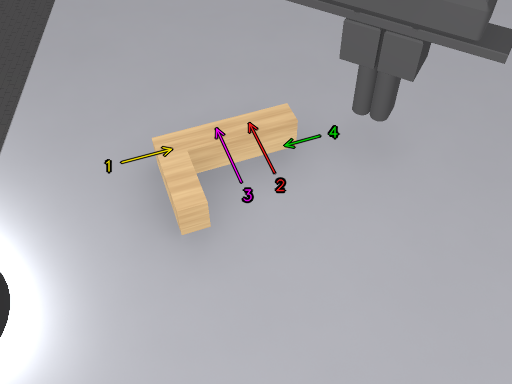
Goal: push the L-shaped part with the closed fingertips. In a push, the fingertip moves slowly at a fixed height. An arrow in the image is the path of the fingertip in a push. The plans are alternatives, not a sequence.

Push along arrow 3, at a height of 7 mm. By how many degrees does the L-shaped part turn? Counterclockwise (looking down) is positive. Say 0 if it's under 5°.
32

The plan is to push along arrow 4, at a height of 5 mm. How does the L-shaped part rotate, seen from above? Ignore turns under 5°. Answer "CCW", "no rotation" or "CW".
no rotation
